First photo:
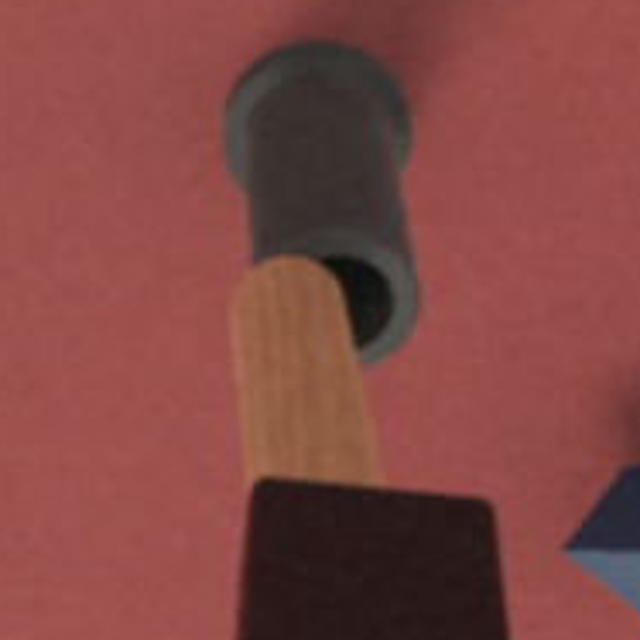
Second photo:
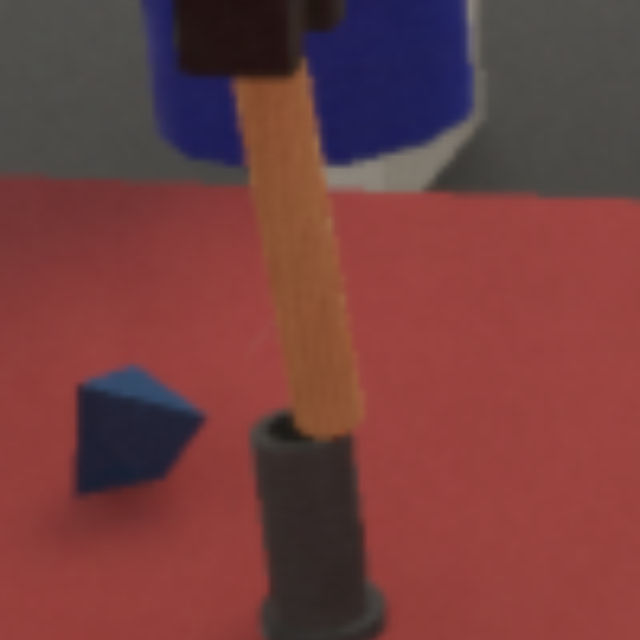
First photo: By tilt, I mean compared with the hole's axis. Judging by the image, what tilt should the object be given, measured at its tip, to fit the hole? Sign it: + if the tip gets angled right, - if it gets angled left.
2°
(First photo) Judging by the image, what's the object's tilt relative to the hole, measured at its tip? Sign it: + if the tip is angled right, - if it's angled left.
-2°
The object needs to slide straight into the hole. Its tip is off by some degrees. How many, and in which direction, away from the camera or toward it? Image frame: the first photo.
10 degrees, away from the camera.
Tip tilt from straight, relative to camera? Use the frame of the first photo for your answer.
10° away from the camera.
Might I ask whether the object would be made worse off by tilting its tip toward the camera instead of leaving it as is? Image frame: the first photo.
No
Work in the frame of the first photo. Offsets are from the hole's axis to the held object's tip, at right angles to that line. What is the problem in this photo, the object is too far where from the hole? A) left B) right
A
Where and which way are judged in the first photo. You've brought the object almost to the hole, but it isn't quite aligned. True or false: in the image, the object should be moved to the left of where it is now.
False
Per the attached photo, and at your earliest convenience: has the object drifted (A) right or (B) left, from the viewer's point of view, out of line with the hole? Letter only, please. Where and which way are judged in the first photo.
B
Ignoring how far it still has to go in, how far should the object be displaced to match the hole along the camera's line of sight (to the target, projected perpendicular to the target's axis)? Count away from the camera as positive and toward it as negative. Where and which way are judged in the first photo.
+1.0 mm
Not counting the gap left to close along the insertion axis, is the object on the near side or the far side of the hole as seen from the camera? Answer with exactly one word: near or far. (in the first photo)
near
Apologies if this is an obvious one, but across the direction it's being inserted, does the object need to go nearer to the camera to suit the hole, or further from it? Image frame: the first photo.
further
